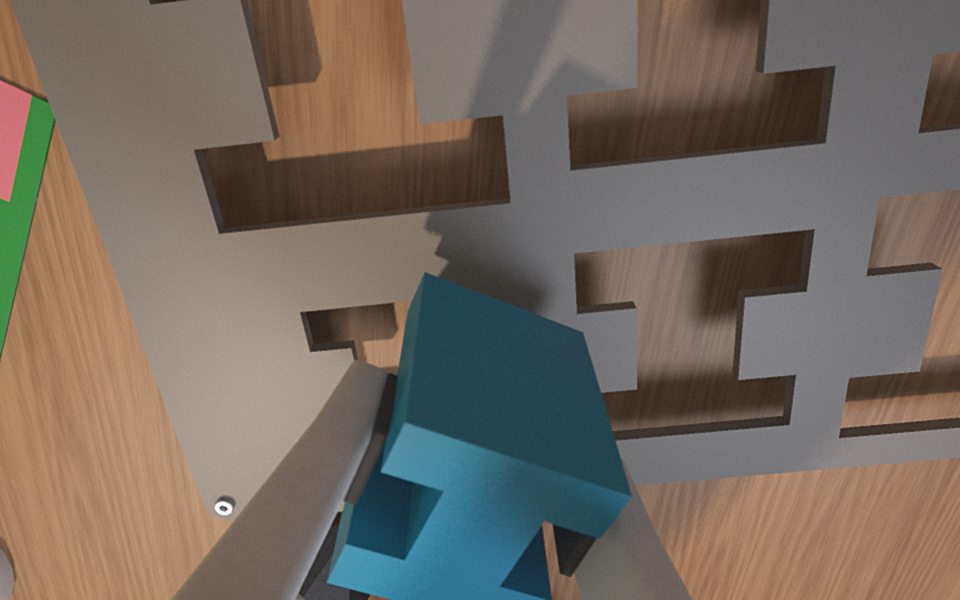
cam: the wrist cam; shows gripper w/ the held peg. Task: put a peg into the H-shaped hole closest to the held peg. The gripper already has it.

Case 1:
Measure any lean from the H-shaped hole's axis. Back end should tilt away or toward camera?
toward
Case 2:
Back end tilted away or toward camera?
away
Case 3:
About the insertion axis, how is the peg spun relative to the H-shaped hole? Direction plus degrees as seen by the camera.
CW 30°
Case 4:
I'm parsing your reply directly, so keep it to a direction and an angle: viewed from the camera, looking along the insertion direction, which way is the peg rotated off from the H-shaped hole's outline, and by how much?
clockwise 30°
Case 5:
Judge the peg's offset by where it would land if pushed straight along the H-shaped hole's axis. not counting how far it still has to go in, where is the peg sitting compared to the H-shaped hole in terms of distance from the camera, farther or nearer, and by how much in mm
nearer, 9.4 mm
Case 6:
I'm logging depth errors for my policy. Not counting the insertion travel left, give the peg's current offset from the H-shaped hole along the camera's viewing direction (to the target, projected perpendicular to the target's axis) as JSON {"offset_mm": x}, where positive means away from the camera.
{"offset_mm": -9.4}
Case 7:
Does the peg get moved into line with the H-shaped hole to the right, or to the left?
left
